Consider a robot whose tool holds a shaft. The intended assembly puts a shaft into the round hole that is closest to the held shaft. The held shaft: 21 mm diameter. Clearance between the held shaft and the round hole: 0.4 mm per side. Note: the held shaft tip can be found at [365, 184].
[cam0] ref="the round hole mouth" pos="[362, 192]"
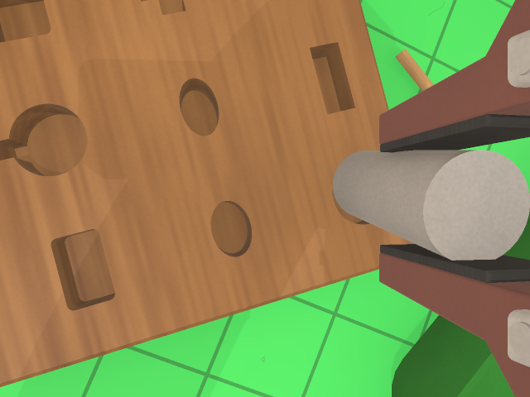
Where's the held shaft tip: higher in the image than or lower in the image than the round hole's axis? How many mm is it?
higher, 2.7 mm
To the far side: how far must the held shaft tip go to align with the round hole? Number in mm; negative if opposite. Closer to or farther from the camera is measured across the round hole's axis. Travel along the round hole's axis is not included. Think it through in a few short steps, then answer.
Leading end at [365, 184], round hole at [362, 192]
Gap along the axis ≈ 12.9 mm
Pushed straight in, it lands at [349, 187]
Its miss has a component of 11.9 px to the near side
Scale that way ≈ 2.76 px/mm
Offset = 11.9 / 2.76 = 4.3 mm
Answer: 4.3
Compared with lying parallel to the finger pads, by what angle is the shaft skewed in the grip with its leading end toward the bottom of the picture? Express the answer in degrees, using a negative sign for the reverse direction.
-7
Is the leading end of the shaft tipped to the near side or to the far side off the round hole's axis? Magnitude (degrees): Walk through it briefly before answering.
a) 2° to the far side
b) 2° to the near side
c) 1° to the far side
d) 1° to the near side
If it were straight, the shaft would be seen about 24° from end-on
It's seen about 22° from end-on
Its rear end leans 24 - 22 = 2° to the near side, so its leading end points to the far side
Answer: a
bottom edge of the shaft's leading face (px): [368, 217]
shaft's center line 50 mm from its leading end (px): [466, 206]
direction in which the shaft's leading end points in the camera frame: [-0.14, -0.12, 0.98]
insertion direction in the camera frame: [-0.16, 0.04, 0.99]
